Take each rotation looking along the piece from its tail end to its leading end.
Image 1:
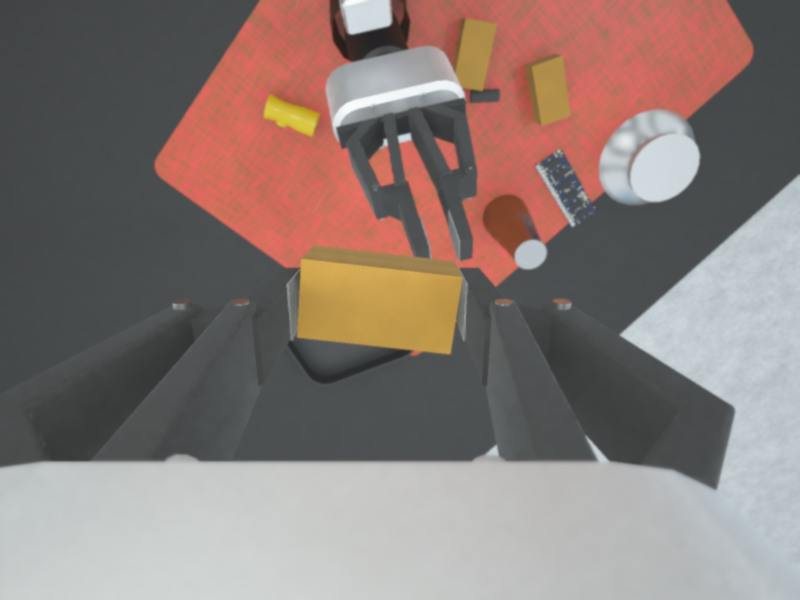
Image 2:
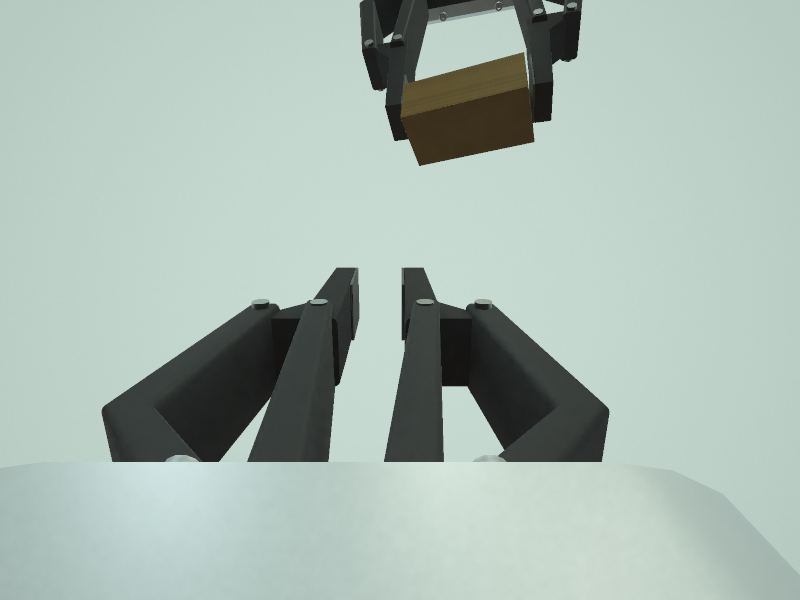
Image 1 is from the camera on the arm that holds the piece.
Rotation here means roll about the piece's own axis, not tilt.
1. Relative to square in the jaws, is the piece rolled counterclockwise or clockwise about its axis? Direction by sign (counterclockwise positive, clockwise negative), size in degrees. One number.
-7

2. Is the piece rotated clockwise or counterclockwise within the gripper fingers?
Clockwise
